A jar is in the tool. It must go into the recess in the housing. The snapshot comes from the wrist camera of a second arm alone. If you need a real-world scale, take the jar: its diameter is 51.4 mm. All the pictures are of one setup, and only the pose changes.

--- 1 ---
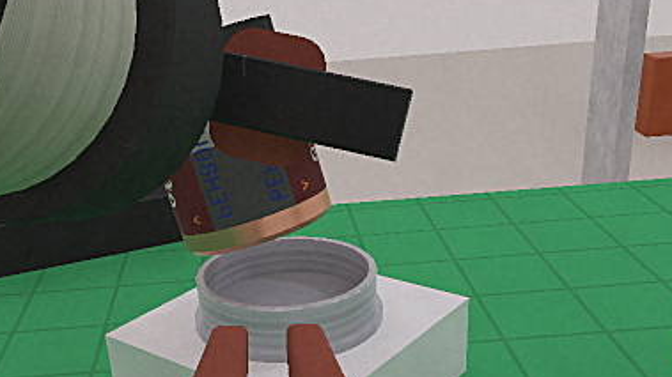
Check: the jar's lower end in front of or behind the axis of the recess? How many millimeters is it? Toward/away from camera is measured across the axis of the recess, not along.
4.3 mm in front
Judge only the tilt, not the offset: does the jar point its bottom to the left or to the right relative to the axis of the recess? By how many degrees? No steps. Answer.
14 degrees right
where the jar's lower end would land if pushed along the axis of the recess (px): (264, 276)

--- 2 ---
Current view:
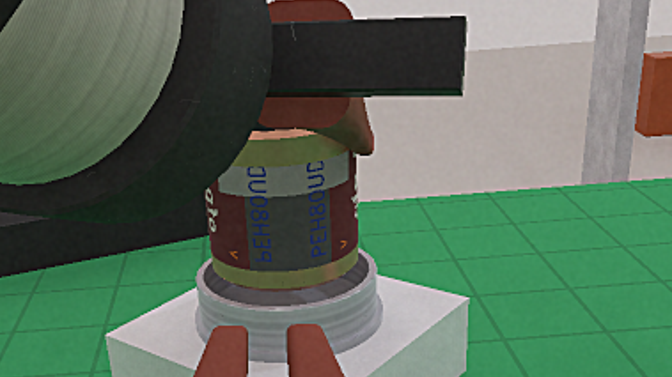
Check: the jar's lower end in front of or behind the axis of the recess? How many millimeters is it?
0.0 mm
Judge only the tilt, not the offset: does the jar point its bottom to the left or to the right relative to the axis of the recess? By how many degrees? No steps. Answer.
0 degrees
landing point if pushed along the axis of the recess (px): (285, 269)

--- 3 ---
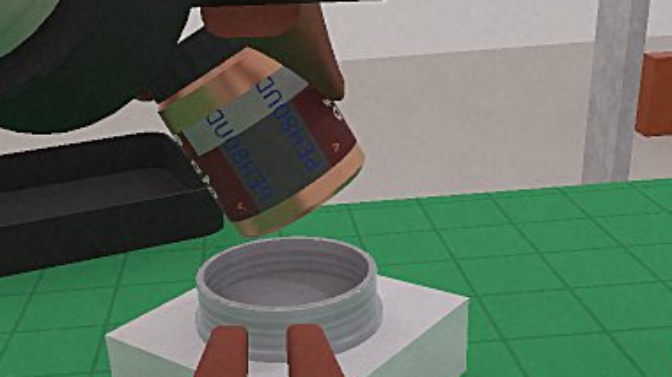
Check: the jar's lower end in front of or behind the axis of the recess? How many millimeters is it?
4.8 mm behind
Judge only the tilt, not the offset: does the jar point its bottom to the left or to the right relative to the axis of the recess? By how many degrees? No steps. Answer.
28 degrees right
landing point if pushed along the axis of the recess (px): (307, 262)

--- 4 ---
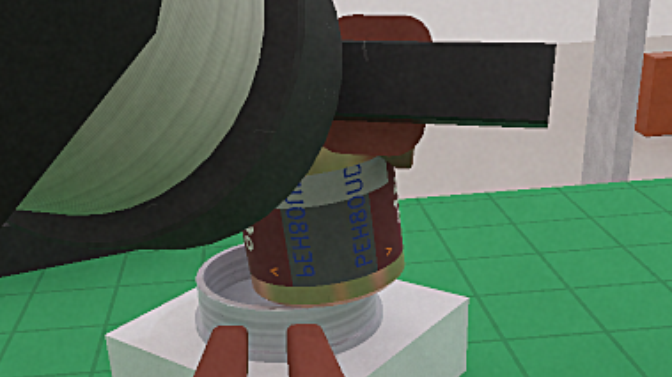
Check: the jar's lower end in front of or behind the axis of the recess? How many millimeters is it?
14.6 mm in front
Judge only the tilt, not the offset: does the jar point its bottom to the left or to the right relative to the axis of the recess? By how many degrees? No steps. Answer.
6 degrees right
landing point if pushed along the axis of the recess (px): (328, 284)

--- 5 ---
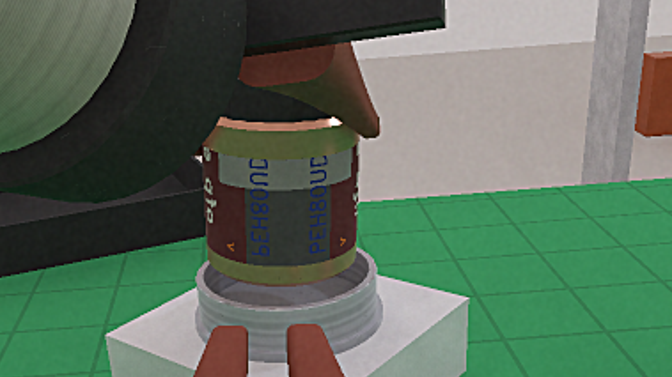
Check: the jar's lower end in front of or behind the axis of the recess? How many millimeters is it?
3.1 mm in front
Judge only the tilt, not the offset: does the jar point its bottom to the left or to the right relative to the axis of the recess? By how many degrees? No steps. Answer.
3 degrees left
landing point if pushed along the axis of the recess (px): (282, 273)

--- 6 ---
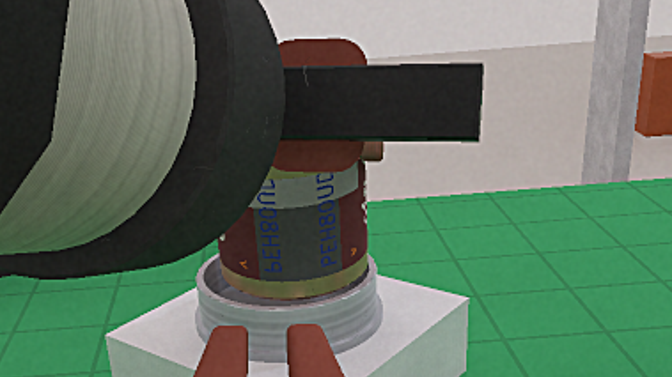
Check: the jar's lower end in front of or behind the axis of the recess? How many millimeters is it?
2.3 mm in front
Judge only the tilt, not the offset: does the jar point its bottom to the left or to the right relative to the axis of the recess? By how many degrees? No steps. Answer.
1 degree right
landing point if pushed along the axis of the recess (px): (295, 271)

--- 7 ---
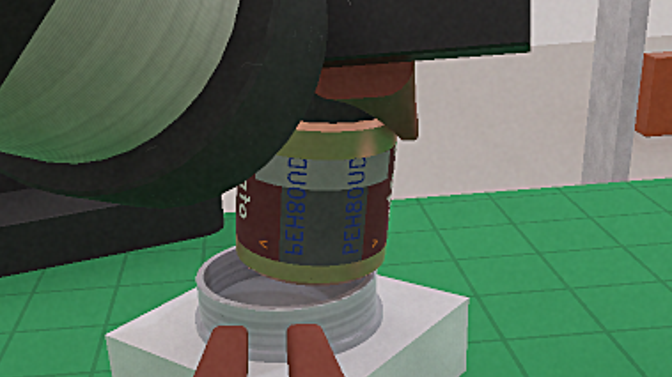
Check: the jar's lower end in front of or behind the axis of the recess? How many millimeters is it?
3.2 mm in front
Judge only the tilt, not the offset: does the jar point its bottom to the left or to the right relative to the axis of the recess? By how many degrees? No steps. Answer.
6 degrees left
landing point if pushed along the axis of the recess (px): (310, 271)

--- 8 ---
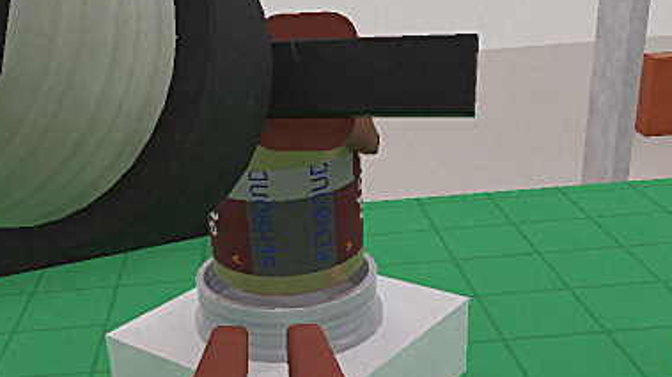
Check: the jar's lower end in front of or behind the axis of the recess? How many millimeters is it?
7.3 mm in front
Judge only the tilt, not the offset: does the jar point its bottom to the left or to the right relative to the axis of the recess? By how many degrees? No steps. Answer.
1 degree right
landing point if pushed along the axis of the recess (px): (290, 277)
